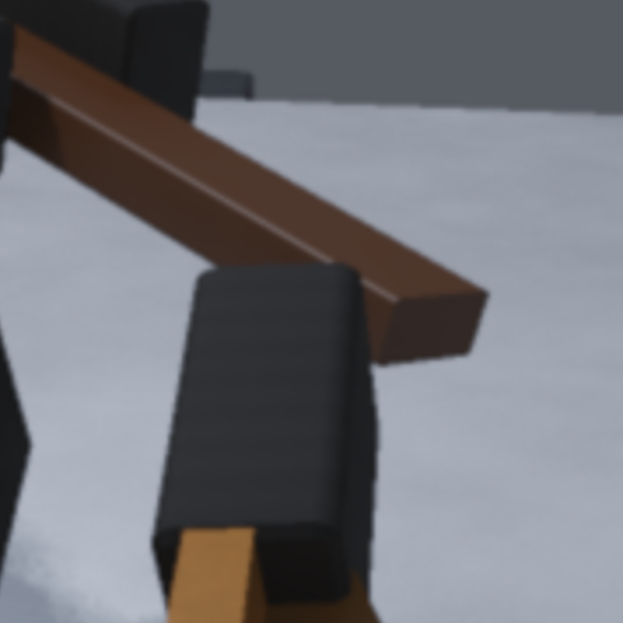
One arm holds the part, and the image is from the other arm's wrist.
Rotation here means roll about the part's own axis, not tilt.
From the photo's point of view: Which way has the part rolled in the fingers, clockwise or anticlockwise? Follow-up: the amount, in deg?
clockwise, 9°
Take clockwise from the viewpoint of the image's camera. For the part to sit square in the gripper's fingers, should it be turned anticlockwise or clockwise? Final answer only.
anticlockwise
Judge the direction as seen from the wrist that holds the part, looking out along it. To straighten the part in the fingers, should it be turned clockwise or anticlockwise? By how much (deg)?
clockwise, 9°
